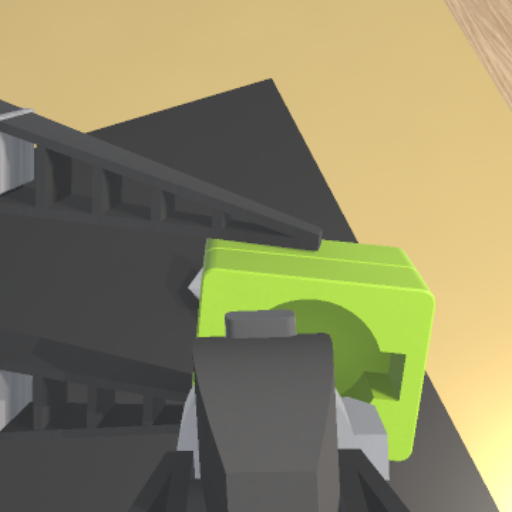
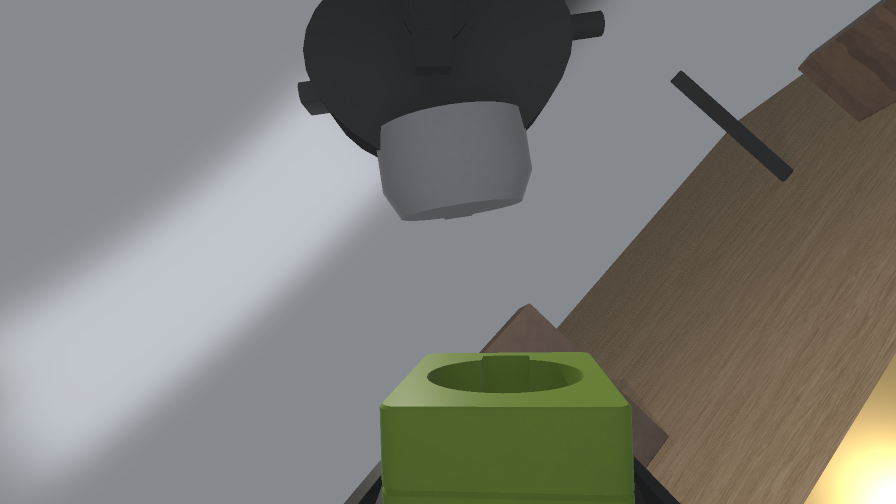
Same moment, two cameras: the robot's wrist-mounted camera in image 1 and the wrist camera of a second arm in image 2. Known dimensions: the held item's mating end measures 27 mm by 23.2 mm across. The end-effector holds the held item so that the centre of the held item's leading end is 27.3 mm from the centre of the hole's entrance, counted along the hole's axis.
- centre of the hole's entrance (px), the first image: [308, 367]
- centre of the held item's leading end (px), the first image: [263, 415]
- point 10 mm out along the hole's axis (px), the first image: [313, 395]
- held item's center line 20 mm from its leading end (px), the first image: [269, 487]
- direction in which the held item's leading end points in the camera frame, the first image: [0.09, -0.08, 0.99]
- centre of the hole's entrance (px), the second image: [504, 373]
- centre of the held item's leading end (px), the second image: [461, 210]
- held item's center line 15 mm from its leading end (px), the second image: [446, 115]
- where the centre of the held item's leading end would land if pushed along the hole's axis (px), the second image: [467, 387]
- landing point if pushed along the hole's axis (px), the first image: [257, 333]
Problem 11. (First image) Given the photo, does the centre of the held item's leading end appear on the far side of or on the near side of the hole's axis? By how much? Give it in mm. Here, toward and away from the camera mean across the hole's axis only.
near side, 8 mm
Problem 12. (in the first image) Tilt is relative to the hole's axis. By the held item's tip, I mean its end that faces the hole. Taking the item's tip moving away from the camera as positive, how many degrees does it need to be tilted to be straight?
-7°
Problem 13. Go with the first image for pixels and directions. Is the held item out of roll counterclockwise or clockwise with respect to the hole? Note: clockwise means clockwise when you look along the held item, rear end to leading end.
counterclockwise
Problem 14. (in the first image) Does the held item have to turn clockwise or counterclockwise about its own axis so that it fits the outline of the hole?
clockwise
